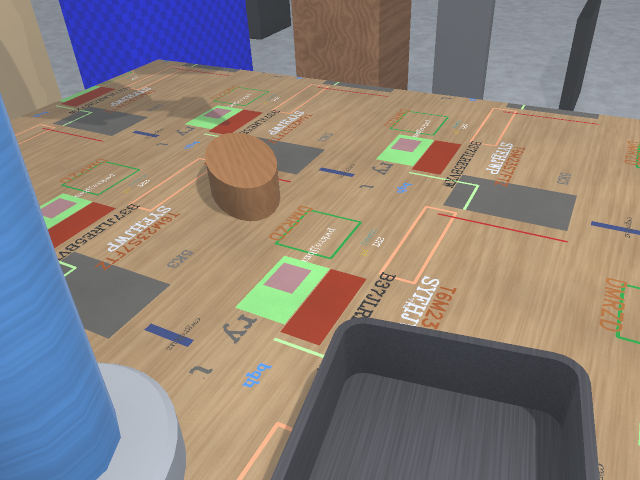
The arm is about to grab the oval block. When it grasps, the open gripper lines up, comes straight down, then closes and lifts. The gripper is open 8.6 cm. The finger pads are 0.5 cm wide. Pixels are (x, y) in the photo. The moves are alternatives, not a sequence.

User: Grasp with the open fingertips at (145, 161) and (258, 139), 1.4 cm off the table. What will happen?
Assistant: A finger catches its edge, and pushes it aside.

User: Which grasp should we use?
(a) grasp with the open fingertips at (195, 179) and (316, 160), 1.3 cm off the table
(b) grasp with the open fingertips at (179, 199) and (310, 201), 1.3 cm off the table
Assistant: (a)

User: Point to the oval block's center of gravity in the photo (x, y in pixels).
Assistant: (242, 173)

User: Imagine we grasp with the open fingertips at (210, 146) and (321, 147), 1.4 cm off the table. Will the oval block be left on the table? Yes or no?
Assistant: Yes

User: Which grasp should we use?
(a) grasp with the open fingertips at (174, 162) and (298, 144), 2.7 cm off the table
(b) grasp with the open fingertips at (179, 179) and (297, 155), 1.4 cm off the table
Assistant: (b)

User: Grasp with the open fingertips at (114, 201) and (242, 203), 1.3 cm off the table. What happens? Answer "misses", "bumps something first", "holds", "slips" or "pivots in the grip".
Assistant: bumps something first
